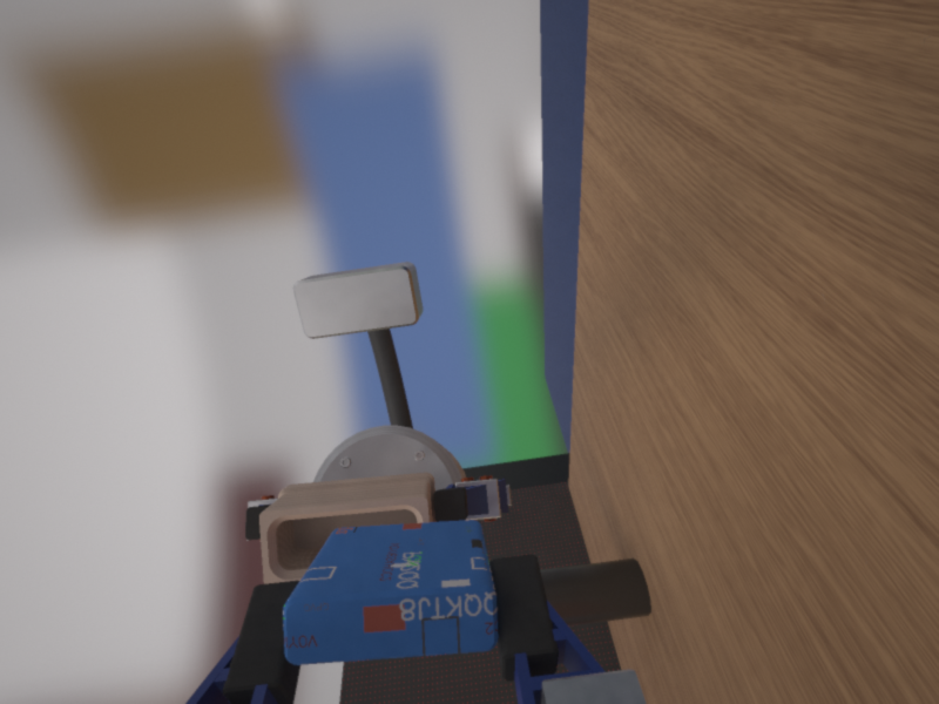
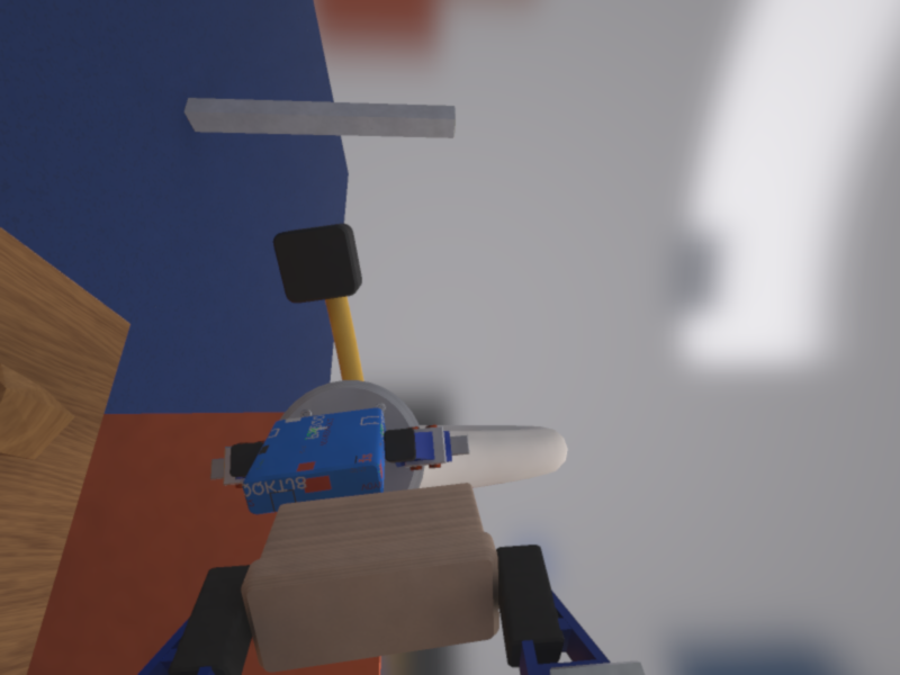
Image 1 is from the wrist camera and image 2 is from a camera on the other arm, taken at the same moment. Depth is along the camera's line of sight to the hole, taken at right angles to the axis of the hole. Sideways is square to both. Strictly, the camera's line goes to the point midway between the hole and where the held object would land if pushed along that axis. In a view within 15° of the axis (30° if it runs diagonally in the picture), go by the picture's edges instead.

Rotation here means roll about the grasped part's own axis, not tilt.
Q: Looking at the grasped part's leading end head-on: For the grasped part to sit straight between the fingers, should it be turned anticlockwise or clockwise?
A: clockwise
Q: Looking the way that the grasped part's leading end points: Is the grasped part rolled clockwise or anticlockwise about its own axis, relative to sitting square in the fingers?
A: clockwise
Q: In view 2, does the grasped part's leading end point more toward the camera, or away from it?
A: toward
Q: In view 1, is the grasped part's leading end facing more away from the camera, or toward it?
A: away
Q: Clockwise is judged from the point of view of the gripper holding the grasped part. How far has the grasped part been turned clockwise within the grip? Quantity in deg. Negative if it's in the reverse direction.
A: 3
